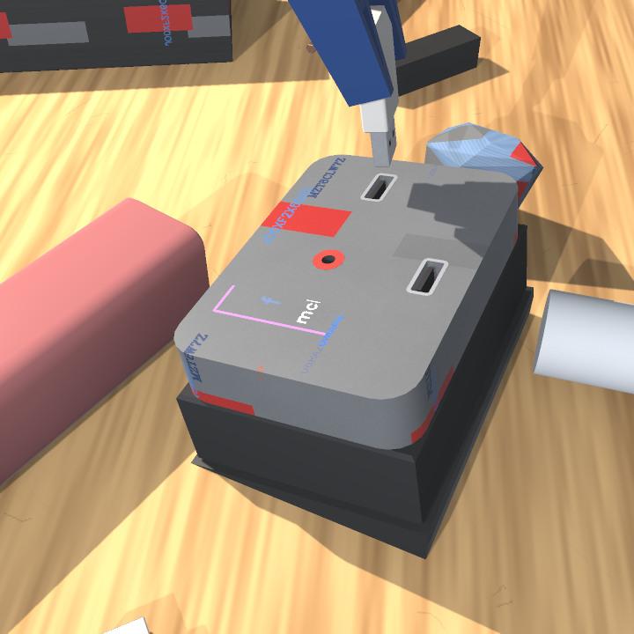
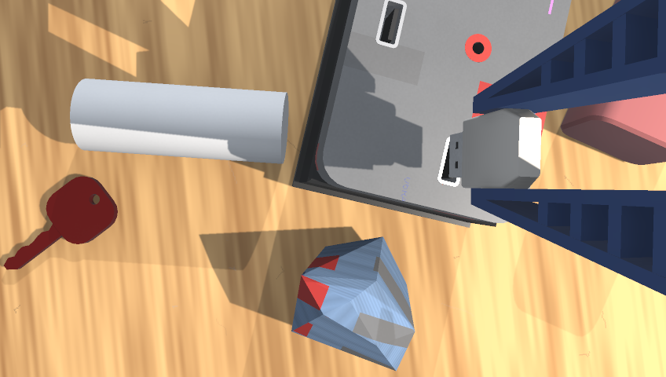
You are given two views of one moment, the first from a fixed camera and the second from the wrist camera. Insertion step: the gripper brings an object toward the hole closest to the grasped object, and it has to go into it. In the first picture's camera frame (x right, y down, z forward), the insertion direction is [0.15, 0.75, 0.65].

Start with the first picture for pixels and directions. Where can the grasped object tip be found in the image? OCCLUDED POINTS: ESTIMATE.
(385, 156)
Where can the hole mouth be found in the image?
(379, 187)
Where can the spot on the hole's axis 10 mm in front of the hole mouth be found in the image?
(375, 157)
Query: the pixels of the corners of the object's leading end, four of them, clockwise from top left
(381, 145), (397, 145), (389, 167), (373, 167)
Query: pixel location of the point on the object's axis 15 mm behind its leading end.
(380, 107)
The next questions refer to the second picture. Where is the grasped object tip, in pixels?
(456, 156)
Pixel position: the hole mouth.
(452, 161)
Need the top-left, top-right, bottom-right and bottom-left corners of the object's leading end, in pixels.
(449, 134), (464, 135), (463, 177), (448, 177)
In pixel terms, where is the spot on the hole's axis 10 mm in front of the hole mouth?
(465, 160)
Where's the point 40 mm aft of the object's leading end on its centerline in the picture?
(528, 147)
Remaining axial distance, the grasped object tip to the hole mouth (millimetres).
11.1 mm
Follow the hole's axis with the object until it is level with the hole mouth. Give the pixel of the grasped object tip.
(442, 158)
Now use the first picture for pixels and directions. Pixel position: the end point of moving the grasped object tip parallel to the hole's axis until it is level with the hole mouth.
(389, 189)
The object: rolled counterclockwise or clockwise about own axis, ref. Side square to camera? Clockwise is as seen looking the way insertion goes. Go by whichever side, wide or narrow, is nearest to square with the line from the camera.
clockwise
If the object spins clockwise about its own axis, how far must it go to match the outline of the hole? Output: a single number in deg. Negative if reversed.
12
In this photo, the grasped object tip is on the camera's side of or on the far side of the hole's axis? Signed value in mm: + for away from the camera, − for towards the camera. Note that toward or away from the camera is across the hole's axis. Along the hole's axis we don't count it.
-1.6
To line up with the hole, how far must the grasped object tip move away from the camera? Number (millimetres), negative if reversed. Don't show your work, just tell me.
1.6
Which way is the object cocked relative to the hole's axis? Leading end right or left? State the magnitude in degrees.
0°
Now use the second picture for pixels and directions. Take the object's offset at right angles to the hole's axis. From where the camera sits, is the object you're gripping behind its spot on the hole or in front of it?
In front
